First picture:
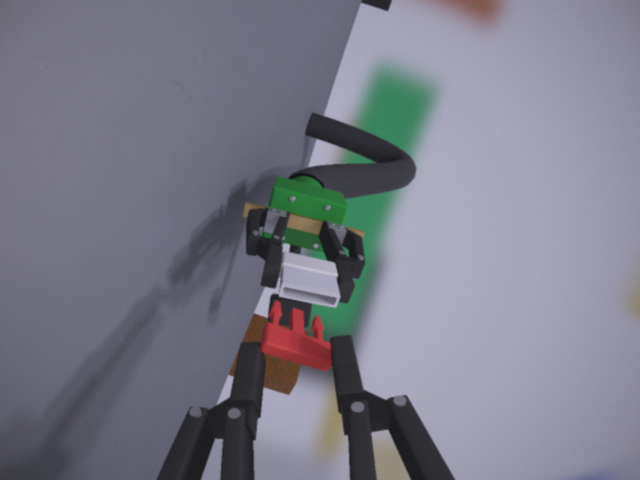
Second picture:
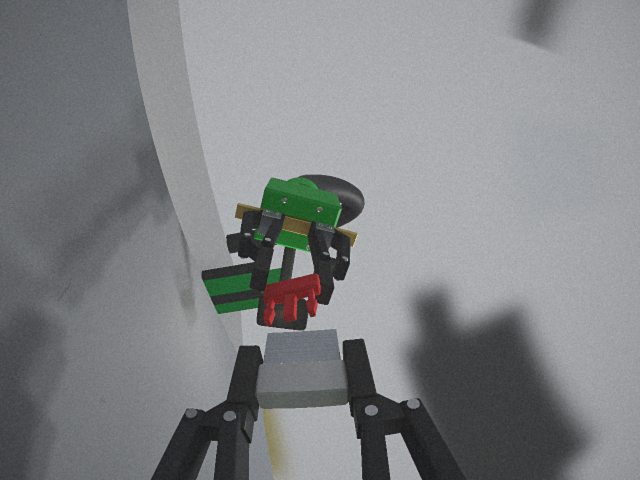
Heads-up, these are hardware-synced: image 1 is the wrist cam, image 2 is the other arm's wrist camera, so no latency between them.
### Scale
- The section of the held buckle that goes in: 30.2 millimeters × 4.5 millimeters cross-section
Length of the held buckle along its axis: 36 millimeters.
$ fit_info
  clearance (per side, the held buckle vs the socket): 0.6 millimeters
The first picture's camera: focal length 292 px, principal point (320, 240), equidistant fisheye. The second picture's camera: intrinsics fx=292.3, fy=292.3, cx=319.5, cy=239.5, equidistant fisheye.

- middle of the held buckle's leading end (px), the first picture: (296, 311)
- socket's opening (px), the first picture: (309, 296)
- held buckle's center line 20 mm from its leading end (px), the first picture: (296, 336)
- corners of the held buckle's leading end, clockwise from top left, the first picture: (275, 300), (320, 316), (316, 322), (271, 306)
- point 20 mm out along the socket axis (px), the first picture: (311, 318)
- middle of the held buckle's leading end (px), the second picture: (289, 318)
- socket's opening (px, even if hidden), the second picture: (302, 337)
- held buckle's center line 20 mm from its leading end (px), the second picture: (291, 297)
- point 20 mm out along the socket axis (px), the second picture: (302, 313)
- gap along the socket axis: 9.4 mm
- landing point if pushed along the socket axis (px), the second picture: (288, 330)
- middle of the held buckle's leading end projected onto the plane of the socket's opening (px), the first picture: (296, 301)
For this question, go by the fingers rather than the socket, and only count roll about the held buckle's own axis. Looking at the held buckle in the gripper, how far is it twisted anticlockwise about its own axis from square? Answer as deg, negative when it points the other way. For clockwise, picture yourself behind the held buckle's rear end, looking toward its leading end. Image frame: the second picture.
-30.4
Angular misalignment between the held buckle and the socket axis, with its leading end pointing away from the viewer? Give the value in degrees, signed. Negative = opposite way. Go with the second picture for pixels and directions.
-0.5
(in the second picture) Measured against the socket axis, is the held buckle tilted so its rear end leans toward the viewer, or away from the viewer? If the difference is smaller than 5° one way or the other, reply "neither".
neither
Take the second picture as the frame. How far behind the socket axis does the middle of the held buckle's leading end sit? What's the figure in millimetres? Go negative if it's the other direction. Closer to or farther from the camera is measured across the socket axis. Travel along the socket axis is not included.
-4.6
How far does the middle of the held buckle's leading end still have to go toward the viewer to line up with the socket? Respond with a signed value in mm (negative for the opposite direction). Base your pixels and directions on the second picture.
-4.6
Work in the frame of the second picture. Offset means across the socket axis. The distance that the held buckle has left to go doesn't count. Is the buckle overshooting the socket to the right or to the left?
left
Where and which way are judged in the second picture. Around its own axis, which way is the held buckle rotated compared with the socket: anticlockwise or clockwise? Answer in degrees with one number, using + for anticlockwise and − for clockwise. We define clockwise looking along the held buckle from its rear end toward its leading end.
-10.9
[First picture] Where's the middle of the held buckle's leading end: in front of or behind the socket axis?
behind
